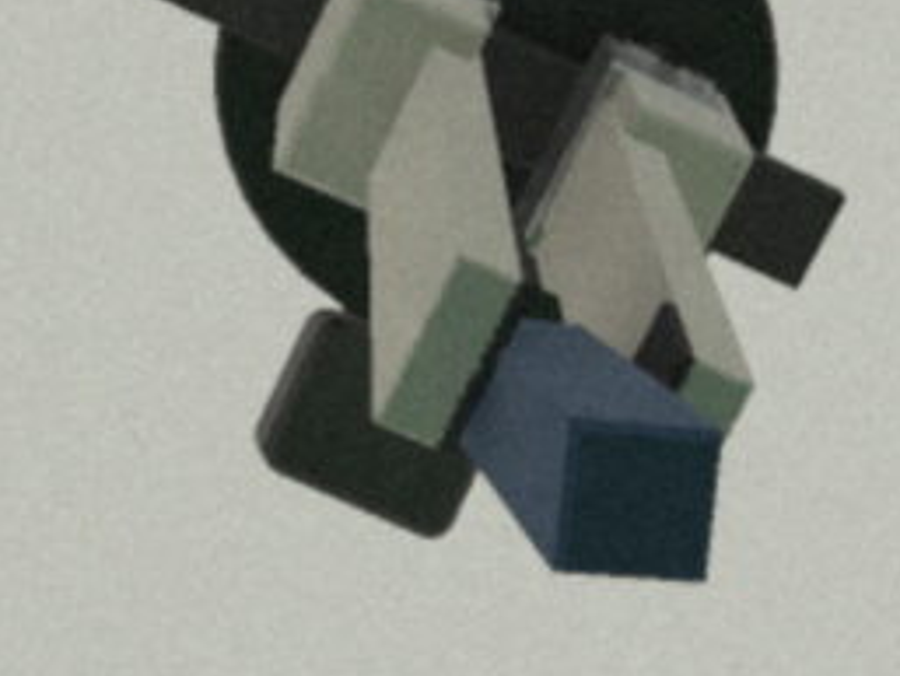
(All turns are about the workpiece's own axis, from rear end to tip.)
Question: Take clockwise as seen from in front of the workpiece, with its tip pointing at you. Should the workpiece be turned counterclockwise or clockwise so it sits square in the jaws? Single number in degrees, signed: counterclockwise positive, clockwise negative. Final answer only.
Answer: -18
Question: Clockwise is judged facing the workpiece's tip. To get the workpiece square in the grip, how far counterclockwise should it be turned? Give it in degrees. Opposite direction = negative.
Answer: -18
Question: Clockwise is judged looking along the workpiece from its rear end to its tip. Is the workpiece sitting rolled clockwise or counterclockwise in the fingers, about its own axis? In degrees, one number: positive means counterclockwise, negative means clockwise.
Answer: -18
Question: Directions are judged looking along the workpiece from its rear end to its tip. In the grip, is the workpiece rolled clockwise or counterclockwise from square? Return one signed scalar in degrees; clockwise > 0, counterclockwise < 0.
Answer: 18
